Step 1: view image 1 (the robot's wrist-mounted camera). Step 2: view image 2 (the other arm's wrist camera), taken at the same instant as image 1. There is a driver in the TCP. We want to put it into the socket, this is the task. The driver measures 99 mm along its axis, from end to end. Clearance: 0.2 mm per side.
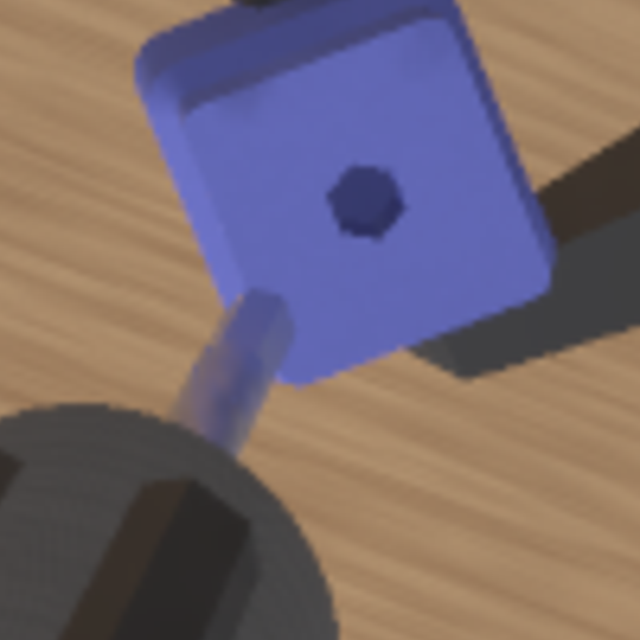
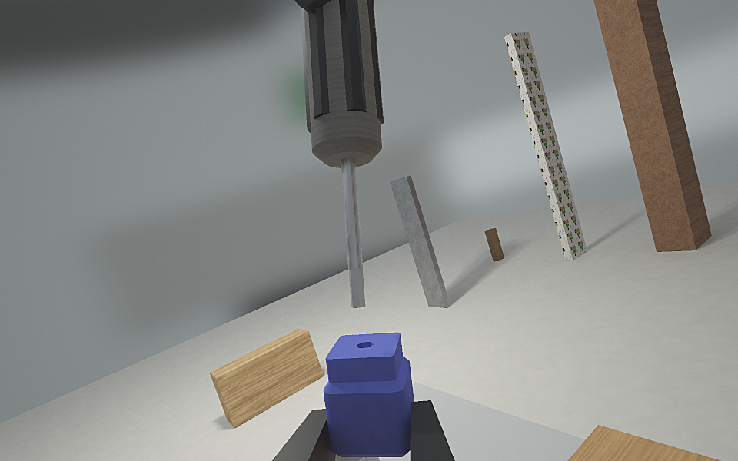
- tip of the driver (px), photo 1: [261, 320]
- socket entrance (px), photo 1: [366, 201]
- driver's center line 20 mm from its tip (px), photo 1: [196, 448]
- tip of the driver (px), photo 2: [358, 307]
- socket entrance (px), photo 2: [364, 344]
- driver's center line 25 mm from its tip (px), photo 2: [351, 213]
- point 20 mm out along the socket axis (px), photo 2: [354, 263]
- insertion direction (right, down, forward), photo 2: [0.12, 0.99, 0.09]
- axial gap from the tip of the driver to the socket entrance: 7.1 mm
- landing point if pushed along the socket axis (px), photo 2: [361, 334]
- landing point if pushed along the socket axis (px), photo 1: [249, 293]
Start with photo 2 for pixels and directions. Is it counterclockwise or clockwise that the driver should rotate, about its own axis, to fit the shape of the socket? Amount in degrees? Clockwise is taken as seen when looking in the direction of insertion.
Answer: 4.3 degrees counterclockwise
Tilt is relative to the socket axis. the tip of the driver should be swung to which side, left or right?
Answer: right
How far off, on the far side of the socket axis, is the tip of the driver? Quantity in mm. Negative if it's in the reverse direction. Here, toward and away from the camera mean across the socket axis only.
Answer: 8.0
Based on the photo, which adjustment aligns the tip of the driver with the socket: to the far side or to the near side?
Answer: near side
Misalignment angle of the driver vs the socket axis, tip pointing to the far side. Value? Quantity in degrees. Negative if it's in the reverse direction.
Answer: -14.7
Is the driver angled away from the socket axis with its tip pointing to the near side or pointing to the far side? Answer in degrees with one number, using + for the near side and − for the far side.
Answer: 14.7
